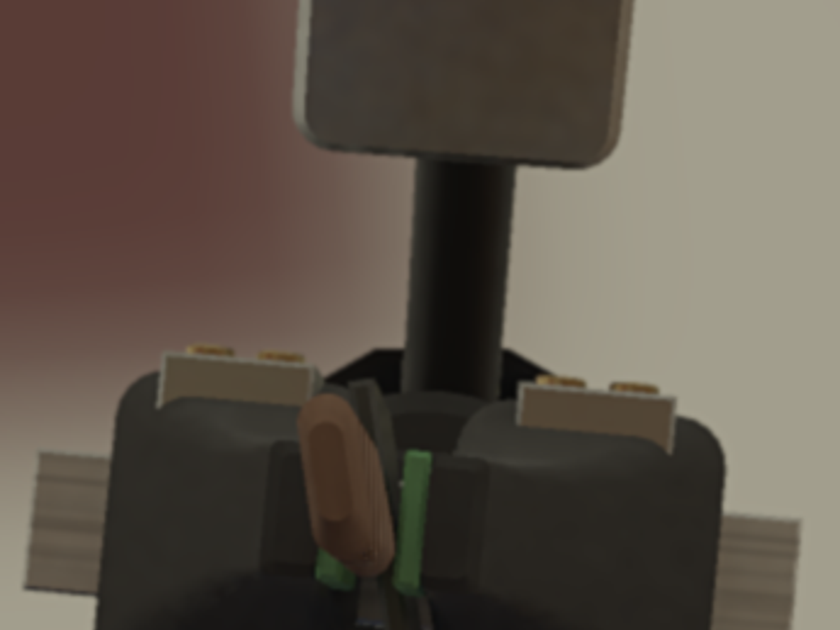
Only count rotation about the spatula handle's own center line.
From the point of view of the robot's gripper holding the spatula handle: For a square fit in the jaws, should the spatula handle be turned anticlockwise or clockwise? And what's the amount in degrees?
14° anticlockwise
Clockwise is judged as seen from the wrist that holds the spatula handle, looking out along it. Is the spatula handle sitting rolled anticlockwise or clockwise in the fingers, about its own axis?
Clockwise
